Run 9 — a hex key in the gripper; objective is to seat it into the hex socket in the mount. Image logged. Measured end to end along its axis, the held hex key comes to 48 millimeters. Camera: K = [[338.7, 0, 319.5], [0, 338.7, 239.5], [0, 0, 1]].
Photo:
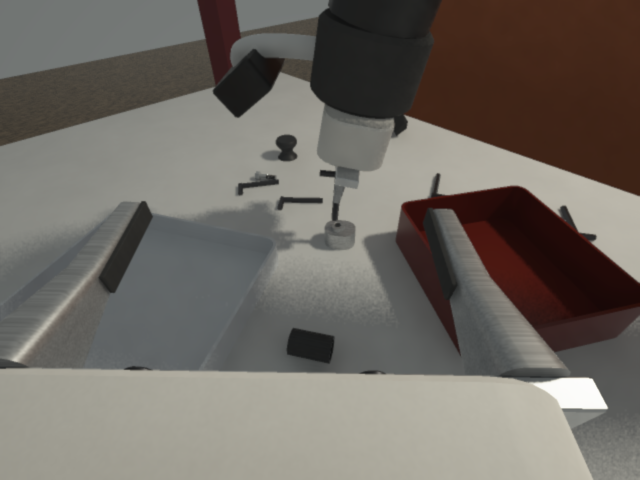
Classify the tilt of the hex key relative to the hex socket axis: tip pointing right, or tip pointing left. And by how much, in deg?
4.0° left
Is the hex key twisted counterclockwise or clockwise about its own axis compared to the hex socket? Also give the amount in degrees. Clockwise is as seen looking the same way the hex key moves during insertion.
Can't tell exactly from this view: probably between 10.0° clockwise and 45.0° counterclockwise. I'd look again from closer, or from another side.
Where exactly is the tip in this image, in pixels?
(334,219)
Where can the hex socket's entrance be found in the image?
(337,224)
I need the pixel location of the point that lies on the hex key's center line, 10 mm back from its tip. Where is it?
(335,210)
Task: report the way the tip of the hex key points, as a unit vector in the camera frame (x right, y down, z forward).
[-0.05, 0.79, 0.61]
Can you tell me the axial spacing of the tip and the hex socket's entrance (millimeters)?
6
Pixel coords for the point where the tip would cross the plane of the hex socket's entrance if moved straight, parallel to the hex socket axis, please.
(334,224)
